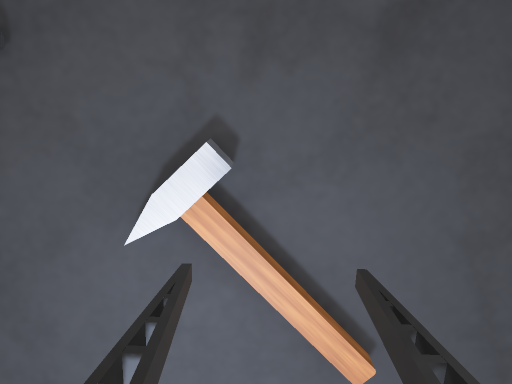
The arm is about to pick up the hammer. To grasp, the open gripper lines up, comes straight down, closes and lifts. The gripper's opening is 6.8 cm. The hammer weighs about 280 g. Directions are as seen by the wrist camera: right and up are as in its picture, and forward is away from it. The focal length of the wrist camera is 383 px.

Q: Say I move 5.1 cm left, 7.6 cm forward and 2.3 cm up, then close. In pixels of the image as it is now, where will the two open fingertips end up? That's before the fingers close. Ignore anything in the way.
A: [129, 209] and [240, 213]

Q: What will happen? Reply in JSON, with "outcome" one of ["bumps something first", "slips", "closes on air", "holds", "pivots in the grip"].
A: {"outcome": "closes on air"}

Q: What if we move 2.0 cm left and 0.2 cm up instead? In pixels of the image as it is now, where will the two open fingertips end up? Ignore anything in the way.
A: [143, 268] and [307, 273]

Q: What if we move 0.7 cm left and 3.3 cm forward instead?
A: [187, 258] and [324, 263]

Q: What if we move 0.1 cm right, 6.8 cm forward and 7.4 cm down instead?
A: [213, 374] and [327, 377]

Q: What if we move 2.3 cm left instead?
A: [136, 272] and [300, 277]
